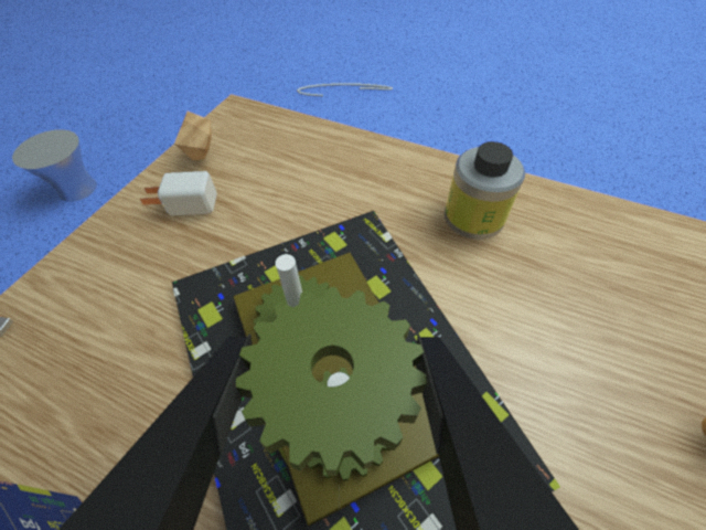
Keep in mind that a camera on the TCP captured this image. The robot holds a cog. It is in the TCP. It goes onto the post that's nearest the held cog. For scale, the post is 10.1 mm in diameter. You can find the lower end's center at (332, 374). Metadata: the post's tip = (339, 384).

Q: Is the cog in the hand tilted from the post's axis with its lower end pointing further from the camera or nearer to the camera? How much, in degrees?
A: nearer, 2 degrees
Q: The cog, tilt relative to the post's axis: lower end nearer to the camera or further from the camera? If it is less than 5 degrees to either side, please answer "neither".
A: neither
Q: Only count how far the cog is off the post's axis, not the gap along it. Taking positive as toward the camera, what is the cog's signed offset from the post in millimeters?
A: +13 mm
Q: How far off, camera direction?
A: 13 mm too close to the camera.
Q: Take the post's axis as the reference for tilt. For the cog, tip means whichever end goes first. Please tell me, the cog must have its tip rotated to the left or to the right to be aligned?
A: To the right.
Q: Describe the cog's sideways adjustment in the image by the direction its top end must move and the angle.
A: Left, 3°
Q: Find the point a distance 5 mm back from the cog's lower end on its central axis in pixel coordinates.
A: (332, 368)
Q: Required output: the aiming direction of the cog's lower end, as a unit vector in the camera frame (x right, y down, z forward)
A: [-0.02, 0.63, 0.78]
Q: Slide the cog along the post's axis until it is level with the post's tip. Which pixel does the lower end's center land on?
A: (339, 415)
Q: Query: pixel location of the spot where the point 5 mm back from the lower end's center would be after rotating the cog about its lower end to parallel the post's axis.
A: (331, 368)
